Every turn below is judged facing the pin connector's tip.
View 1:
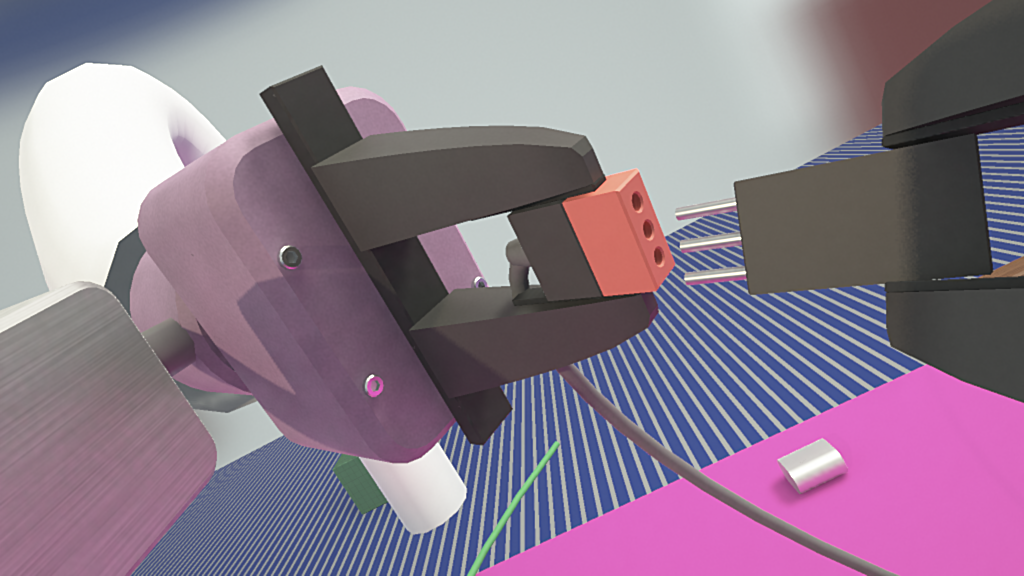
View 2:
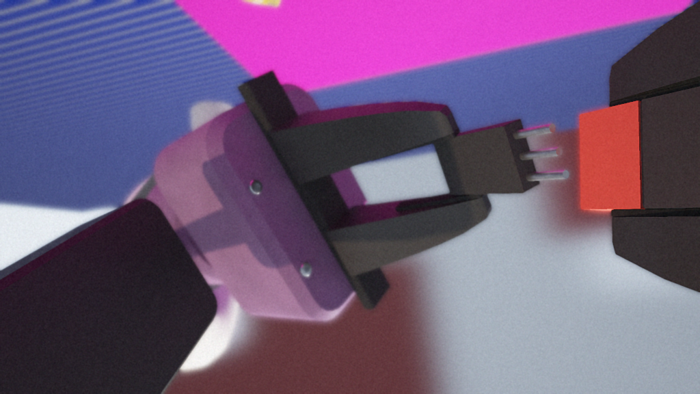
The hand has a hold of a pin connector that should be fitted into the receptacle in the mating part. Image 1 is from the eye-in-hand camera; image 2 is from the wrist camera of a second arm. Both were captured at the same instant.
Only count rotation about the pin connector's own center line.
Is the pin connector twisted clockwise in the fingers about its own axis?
Yes
